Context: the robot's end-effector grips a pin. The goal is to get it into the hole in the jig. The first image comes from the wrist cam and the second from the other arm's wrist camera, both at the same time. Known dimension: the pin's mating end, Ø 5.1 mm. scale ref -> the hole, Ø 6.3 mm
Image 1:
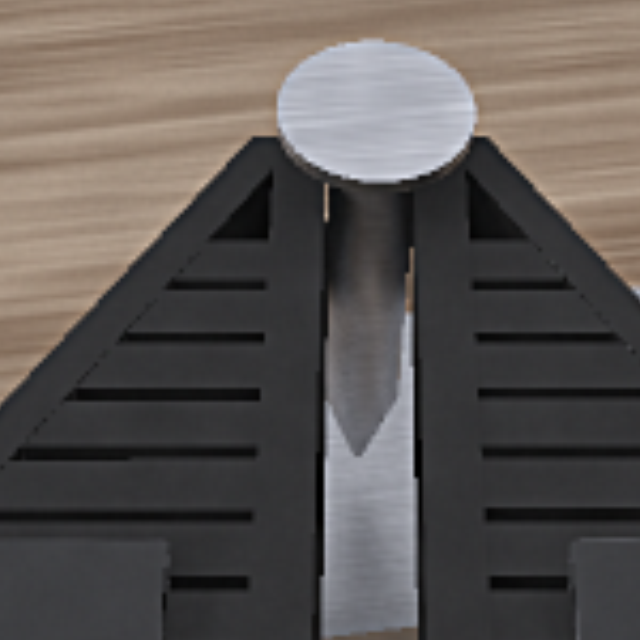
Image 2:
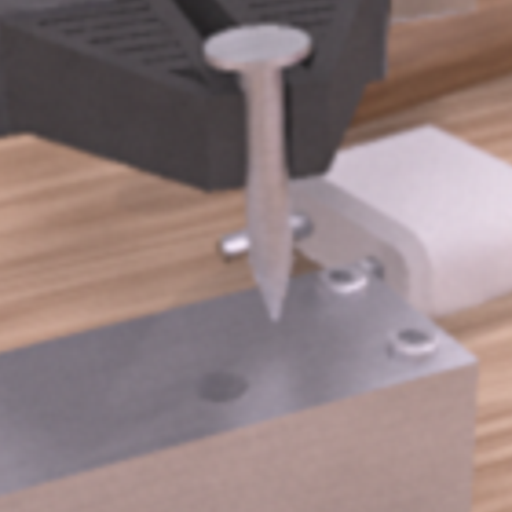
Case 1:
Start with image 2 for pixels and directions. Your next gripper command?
Swing the pin's back end 2.7° to the right, pivoting on its tip. Move the pin 7 mm to the left and 10 mm nearer to the camera. Then push it straight in.

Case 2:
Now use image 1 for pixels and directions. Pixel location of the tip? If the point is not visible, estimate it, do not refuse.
(357, 452)

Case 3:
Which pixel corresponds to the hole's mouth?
(481, 392)

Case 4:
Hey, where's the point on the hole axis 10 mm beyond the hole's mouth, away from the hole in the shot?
(487, 304)

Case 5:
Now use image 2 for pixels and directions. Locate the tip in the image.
(275, 318)

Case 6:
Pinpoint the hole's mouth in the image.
(219, 386)

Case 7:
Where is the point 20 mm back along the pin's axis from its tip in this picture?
(264, 161)

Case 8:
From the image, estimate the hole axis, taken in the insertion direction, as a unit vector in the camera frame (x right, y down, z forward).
[0.06, 0.88, 0.47]

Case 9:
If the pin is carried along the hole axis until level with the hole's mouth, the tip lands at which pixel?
(275, 339)

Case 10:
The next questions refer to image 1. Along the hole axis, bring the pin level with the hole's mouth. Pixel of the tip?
(357, 477)

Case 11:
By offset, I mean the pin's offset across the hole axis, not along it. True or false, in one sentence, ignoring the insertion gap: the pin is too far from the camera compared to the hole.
False, it is not too far from the camera.

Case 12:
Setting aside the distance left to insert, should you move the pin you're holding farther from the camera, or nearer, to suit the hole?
Farther

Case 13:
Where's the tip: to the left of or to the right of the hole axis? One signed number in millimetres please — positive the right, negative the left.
-9

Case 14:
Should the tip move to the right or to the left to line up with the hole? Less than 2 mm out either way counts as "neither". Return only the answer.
Right
